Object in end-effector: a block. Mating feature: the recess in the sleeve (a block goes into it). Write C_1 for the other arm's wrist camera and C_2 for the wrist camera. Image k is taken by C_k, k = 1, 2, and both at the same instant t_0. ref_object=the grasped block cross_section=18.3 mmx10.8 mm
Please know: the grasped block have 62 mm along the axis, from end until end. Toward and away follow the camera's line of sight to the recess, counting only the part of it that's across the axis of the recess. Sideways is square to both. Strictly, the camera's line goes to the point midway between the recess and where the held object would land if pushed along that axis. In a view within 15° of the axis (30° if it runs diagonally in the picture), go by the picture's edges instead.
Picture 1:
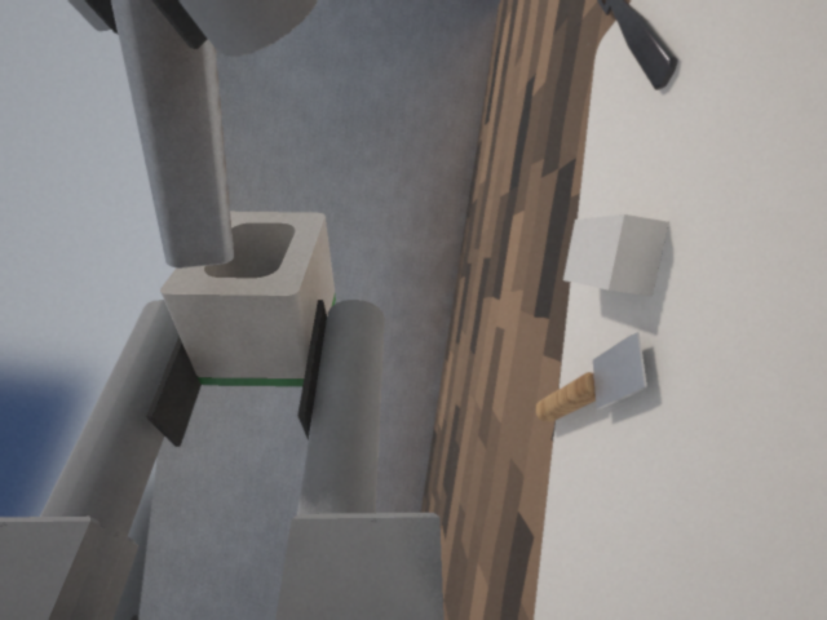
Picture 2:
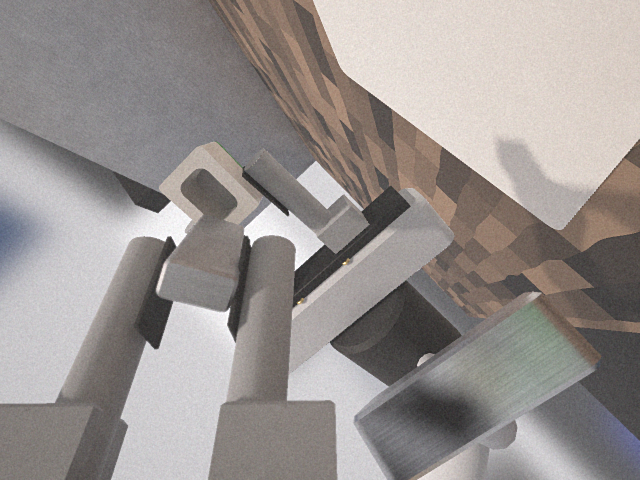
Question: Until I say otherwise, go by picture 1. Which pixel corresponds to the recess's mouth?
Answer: (252, 247)

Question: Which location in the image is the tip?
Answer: (196, 239)

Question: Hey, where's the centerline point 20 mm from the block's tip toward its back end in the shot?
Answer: (180, 131)

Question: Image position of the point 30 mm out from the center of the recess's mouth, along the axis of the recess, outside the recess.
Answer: (216, 103)

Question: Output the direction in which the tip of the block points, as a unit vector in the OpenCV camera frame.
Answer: [-0.19, 0.74, 0.64]

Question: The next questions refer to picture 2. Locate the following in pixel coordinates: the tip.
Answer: (220, 231)

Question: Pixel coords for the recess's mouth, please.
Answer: (209, 196)

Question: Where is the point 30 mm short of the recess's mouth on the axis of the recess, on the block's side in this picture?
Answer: (186, 216)

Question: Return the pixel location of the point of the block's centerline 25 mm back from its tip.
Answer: (213, 248)

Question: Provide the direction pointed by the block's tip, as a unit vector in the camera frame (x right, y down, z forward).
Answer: [-0.19, -0.24, 0.95]

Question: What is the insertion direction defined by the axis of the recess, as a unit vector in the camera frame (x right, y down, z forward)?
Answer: [-0.04, -0.34, 0.94]

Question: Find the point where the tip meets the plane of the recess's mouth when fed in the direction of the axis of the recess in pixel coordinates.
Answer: (225, 224)

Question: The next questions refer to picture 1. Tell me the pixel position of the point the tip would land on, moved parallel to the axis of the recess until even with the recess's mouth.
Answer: (211, 282)

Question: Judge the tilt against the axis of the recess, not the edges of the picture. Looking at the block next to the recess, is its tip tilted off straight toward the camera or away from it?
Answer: Its tip is tilted off away from the camera.

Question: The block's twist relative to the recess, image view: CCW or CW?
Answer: CCW

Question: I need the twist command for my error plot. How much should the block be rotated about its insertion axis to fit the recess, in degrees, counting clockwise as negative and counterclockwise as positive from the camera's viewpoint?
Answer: -26°

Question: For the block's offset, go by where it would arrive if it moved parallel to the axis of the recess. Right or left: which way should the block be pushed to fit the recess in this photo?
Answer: It should be pushed to the right.

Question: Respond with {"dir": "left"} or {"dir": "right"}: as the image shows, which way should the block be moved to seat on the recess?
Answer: {"dir": "right"}

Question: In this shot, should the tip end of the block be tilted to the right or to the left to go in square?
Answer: It should be tilted to the right.

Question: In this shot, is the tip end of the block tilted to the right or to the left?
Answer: It's tilted to the left.

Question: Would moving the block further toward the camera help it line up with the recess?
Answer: No

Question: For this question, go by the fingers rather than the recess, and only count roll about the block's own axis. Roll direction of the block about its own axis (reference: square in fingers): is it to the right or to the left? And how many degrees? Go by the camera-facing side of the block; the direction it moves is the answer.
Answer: 21° left
